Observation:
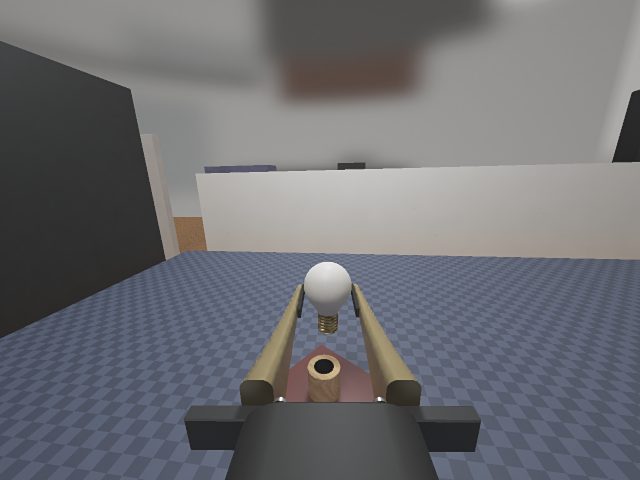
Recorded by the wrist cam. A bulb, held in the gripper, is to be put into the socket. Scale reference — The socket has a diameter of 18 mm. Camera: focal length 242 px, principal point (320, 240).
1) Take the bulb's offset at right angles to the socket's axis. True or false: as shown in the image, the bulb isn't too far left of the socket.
True
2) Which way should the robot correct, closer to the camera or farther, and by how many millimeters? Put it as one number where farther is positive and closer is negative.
+4.3 mm
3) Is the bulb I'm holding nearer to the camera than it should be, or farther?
It's nearer than it should be.
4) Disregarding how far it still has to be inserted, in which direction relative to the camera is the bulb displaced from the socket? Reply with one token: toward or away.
toward
